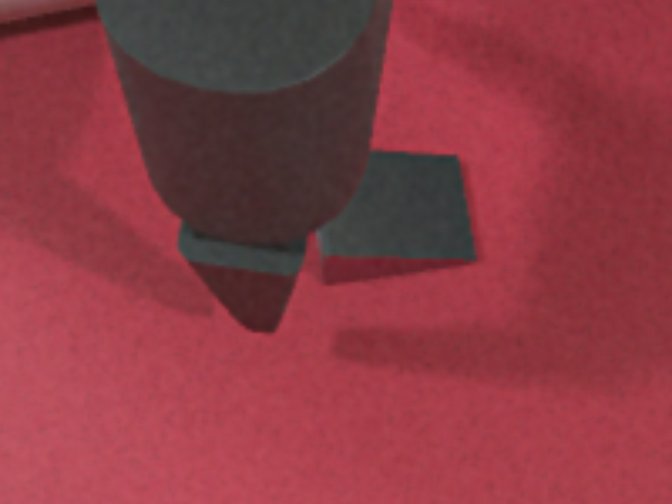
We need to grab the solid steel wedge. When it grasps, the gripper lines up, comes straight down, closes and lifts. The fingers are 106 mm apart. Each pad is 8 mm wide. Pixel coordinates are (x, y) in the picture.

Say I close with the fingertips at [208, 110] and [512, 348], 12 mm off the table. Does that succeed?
No
